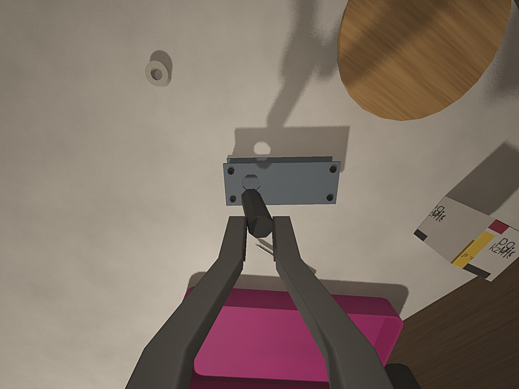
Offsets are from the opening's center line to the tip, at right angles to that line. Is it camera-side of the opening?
No.

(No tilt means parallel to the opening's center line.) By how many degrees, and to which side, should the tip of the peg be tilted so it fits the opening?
10° to the right

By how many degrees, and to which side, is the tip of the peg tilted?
10° to the left

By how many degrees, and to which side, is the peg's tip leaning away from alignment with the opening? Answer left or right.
10 degrees, left
